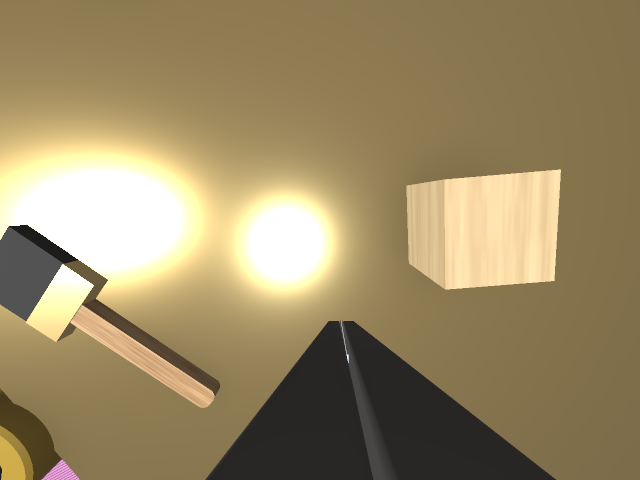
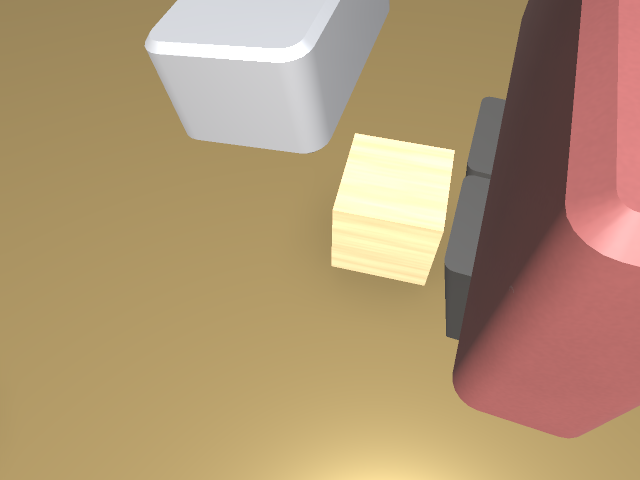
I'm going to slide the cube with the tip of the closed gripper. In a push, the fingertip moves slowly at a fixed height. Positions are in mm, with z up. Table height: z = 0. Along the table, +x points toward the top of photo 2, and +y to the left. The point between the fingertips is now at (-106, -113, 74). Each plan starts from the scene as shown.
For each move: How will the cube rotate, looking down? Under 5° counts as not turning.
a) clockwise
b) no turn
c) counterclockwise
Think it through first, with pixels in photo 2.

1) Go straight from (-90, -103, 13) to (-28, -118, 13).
Center of mass: (390, 210)
Path: (409, 345) to (424, 248)
Looking along the push, its line passes 25 mm right of the center of mass.
Pushing on the right turns it counterclockwise.
Answer: c

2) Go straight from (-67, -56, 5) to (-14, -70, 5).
Center of mass: (390, 210)
Path: (324, 313) to (344, 238)
Looking along the push, its line passes 26 mm left of the center of mass.
Pushing on the left turns it clockwise.
Answer: a

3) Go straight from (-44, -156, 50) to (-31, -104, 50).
Center of mass: (390, 210)
Path: (510, 236) to (411, 217)
Looking along the push, its line passes 18 mm left of the center of mass.
Pushing on the left turns it clockwise.
Answer: a

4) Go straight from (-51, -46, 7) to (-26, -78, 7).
Center of mass: (390, 210)
Path: (307, 288) to (357, 252)
The line of the push goes through the center of mass.
The fingertip meets that side 37° from head-on, so it slides along it, and the force ends up left of the center of mass.
That turns it clockwise.
Answer: a

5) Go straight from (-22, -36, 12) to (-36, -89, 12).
Center of mass: (390, 210)
Path: (290, 242) to (377, 260)
Looking along the push, its line passes 26 mm right of the center of mass.
Pushing on the right turns it counterclockwise.
Answer: c
